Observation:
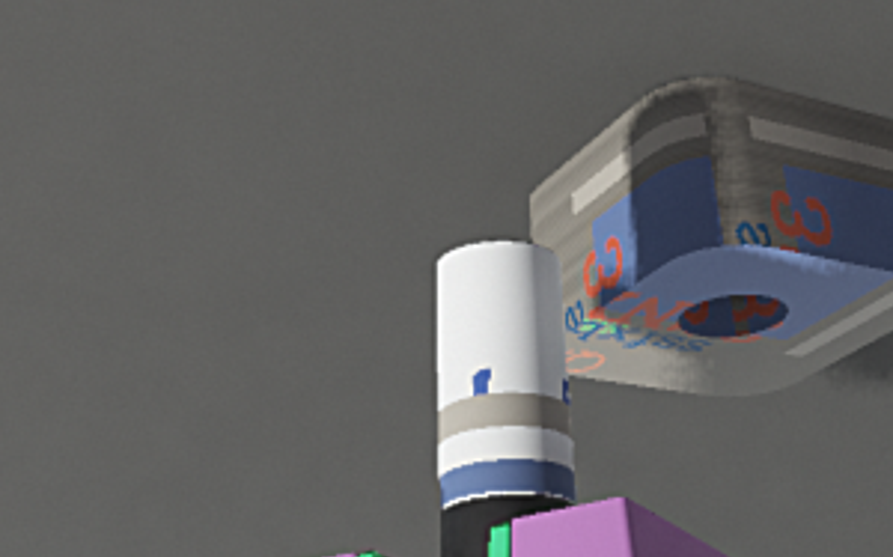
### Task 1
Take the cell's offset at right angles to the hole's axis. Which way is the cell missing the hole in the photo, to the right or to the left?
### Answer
It's missing it to the left.
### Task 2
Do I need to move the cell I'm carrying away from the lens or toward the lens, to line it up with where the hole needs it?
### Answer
I need to move it away from the lens.
